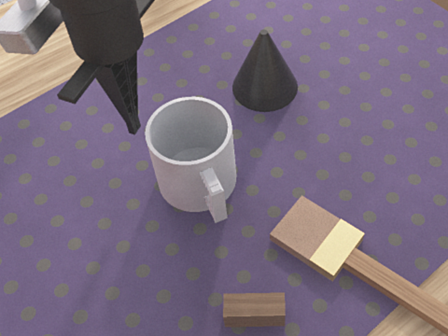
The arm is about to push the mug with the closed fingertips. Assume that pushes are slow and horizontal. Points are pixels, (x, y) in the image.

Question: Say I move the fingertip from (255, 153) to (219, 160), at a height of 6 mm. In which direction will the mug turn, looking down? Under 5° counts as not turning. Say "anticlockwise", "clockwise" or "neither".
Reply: anticlockwise

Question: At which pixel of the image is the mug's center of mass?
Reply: (196, 163)

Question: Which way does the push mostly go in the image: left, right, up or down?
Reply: left
